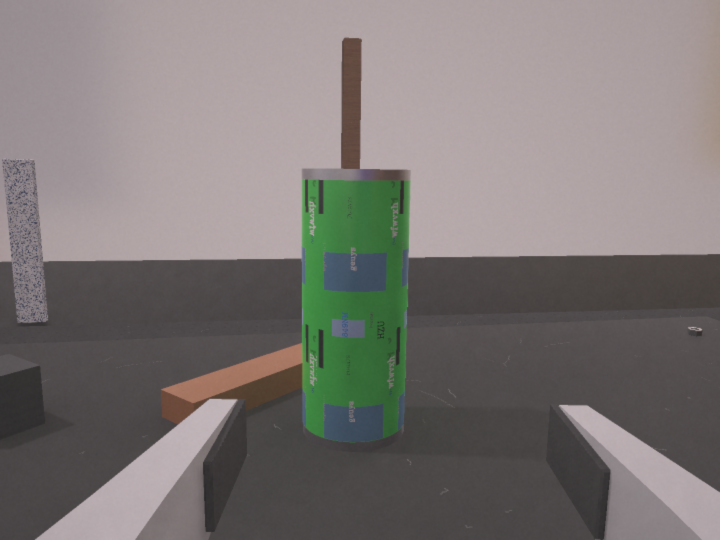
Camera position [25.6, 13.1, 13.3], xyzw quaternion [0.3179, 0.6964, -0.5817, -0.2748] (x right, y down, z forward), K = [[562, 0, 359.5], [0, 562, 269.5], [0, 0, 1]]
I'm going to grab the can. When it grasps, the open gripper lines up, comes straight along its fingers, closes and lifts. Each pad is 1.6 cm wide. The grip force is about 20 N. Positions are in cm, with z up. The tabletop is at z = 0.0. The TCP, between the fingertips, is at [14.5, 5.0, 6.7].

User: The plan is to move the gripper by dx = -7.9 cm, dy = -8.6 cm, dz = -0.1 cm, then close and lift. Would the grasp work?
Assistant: No.
